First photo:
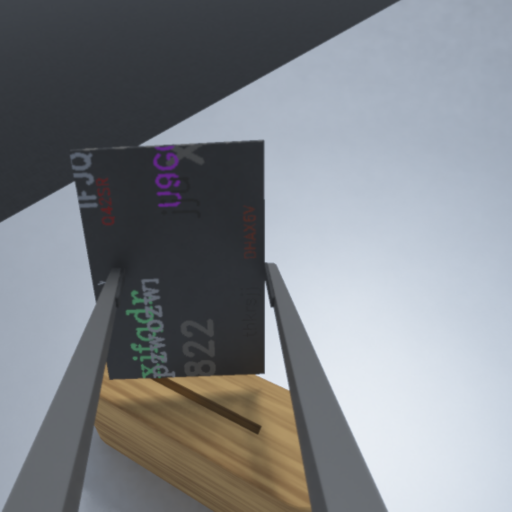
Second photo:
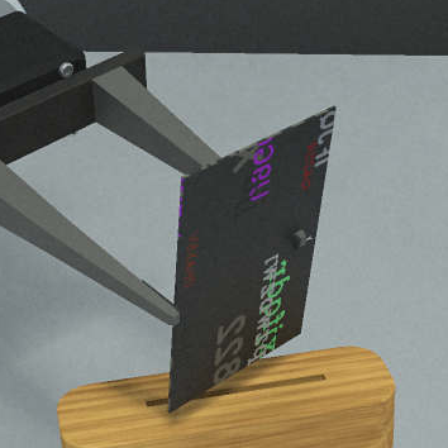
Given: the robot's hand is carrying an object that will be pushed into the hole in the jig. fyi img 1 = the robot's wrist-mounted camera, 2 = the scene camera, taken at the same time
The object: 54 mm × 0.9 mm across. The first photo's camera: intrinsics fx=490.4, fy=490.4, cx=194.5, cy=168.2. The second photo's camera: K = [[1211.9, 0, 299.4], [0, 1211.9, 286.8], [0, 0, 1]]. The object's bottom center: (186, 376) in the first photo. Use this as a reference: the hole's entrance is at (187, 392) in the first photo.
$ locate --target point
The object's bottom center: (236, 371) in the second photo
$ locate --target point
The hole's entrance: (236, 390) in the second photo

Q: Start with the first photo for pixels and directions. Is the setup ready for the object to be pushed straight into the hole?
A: No. Swing the object's upper end 5 degrees left and 12 degrees to the near side, pivoting on its bottom. Turn it 31 degrees clockwise, as seen from its upper end. Move the object 1.2 mm left and 1.2 mm to the near side. Then push it straight in.
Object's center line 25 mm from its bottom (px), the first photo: (181, 319)
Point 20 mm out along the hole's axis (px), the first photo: (179, 360)
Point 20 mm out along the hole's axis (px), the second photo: (234, 335)
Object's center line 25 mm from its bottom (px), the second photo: (243, 311)
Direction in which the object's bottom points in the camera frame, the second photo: [-0.11, 0.74, 0.66]
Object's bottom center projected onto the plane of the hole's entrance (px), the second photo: (237, 393)
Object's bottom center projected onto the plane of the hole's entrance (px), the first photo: (189, 388)

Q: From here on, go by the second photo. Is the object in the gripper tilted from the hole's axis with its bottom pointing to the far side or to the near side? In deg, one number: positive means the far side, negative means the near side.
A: 12

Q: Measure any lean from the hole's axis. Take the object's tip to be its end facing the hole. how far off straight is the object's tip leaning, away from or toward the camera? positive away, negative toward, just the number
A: +12°
